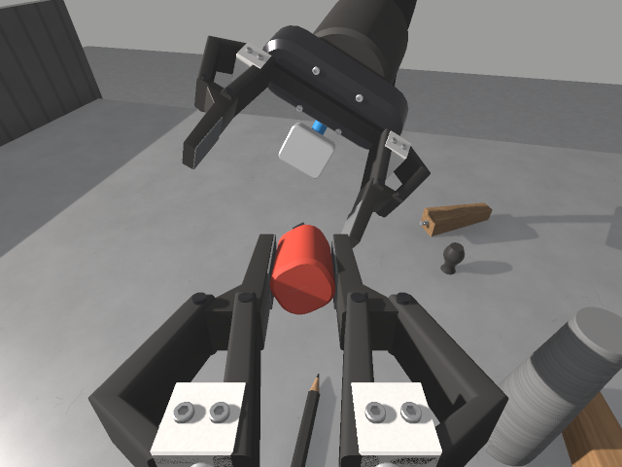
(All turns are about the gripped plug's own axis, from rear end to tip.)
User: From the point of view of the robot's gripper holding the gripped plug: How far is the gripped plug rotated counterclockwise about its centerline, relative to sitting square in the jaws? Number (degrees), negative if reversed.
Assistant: 28.6

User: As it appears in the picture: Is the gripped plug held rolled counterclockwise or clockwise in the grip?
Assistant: counterclockwise

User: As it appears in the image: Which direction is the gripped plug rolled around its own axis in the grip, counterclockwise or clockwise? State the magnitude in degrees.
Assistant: counterclockwise, 28.6°
